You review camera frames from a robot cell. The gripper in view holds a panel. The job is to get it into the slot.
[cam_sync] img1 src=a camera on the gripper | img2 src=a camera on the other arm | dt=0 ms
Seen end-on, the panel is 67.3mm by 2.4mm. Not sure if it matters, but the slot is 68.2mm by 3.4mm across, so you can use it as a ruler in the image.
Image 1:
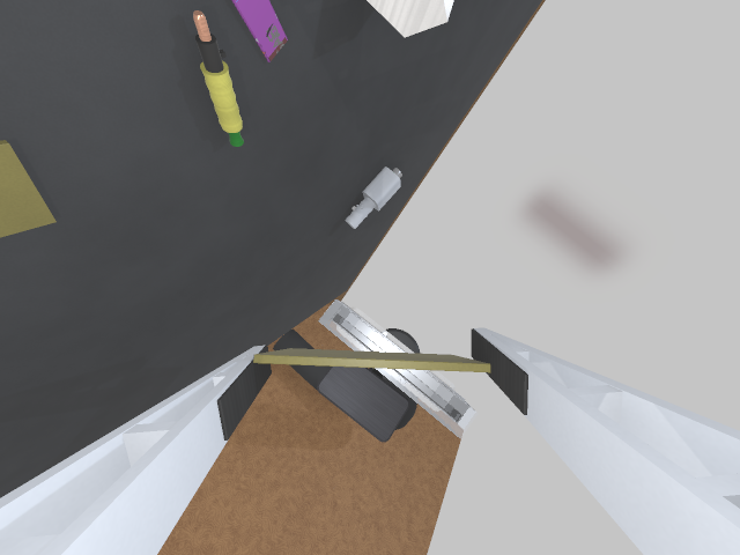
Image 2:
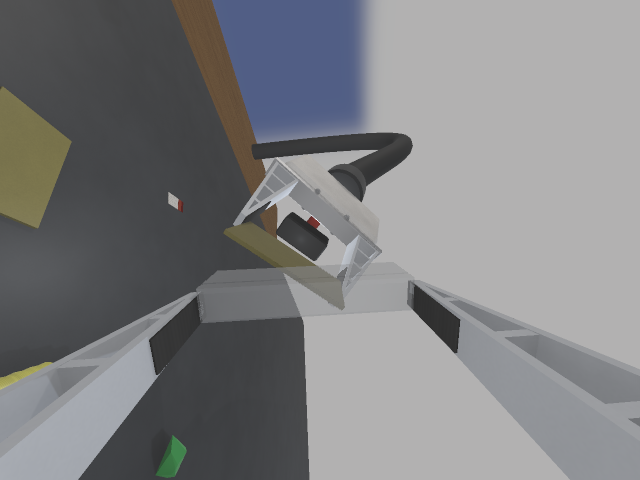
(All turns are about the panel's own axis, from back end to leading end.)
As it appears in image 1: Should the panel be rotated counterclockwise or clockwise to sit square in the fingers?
Counterclockwise
